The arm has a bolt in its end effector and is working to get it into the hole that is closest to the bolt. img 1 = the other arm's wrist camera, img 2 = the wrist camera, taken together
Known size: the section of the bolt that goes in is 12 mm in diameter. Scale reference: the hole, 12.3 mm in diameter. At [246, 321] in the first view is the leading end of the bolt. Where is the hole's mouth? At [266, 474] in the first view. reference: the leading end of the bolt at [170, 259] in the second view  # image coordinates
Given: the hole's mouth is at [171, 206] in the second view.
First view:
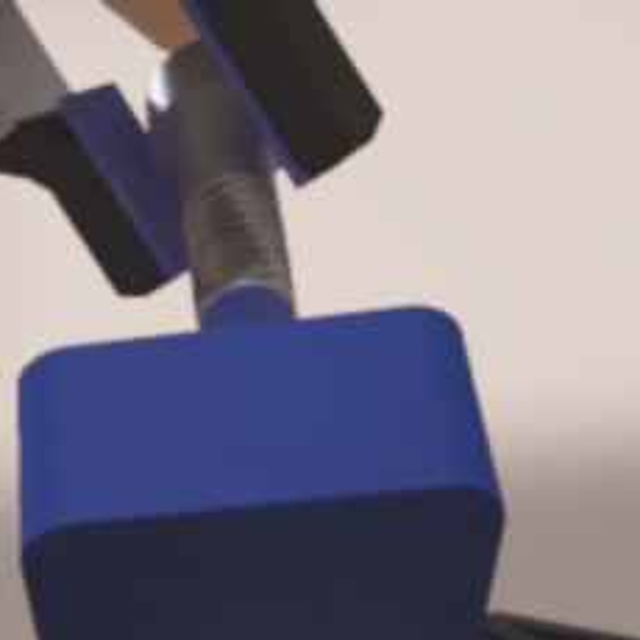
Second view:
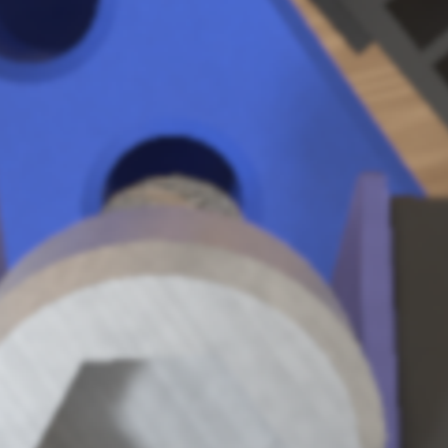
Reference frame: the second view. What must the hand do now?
It's lined up and straight, so guide it straight in.
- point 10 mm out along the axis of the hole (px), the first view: [256, 405]
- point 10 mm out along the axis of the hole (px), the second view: [170, 226]
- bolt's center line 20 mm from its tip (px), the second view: [165, 331]
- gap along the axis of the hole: 23.0 mm
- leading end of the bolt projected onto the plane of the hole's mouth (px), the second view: [173, 205]
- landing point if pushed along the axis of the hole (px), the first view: [267, 473]

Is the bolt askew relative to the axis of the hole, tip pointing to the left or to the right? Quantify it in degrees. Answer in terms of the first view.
0°
